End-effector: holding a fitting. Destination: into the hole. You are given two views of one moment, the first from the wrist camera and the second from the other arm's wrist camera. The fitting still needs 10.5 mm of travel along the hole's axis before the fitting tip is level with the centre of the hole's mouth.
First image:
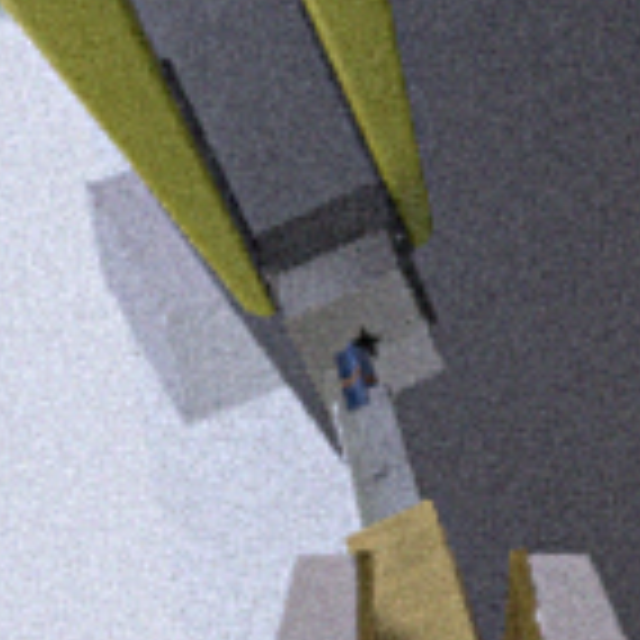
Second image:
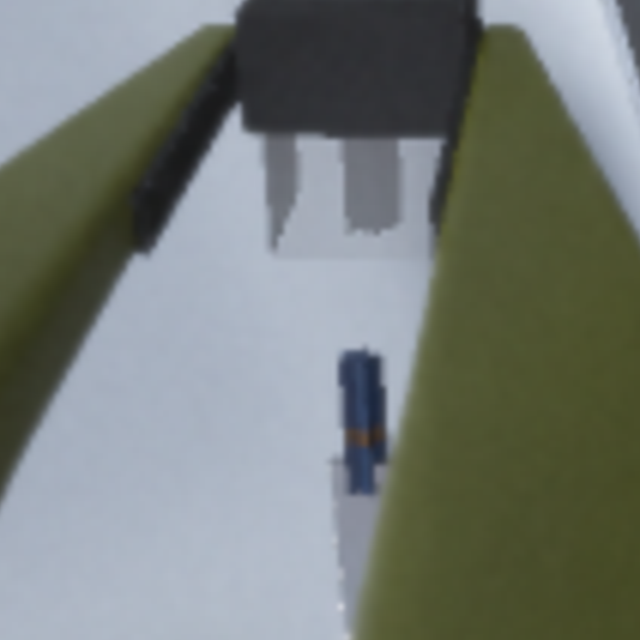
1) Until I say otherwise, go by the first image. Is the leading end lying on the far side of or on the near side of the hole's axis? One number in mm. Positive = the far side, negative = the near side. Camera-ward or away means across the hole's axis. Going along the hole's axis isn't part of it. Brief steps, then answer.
The first image: leading end at x=351, y=355, hole at x=365, y=345
The second image: leading end at x=358, y=354, hole at x=372, y=224
Let g be the gap along the axis, d the offset away from the first image's camera, and s the offset to the right in the first image
s ≈ -2.0 mm
In the first image it looks 0.7 mm out along the axis: 0.53 g + 0.85 d + 0.01 s = 0.7
In the second image it looks 12.0 mm out along the axis: 0.92 g - 0.39 d - 0.01 s = 12.0
Solving: g = 10.6 mm, d = -5.8 mm
Final answer: -5.8

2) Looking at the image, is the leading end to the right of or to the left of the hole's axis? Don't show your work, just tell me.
Left

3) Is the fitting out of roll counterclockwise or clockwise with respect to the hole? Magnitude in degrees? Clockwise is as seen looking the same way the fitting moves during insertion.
Hard to tell from this view: somewhere between 7° clockwise and 30° counterclockwise. A closer look or another angle would help.

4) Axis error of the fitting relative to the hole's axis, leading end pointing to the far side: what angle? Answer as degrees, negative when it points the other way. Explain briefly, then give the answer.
Leading end at x=351, y=355
30 mm back along its center line: x=389, y=501
If it were straight, that would be at x=393, y=522
The difference has a component of 21.2 px to the near side
At about 8.79 px/mm, that's 21.2 / 8.79 = 2.4 mm
Its rear end leans asin(2.4 / 30) = 5° that way, so its leading end points to the far side
Final answer: 5
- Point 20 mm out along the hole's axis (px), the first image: x=390, y=439
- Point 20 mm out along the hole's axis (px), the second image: x=382, y=412
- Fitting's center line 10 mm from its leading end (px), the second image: x=365, y=451
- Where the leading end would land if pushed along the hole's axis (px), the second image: x=352, y=250
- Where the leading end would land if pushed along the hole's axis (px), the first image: x=340, y=311

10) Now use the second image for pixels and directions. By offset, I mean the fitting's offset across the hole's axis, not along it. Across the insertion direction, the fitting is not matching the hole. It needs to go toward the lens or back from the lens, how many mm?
Back from the lens, 5.8 mm.

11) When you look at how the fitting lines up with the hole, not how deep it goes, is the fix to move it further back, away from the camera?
Yes

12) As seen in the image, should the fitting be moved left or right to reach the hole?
Right

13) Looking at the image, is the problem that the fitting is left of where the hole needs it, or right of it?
It's left of it.
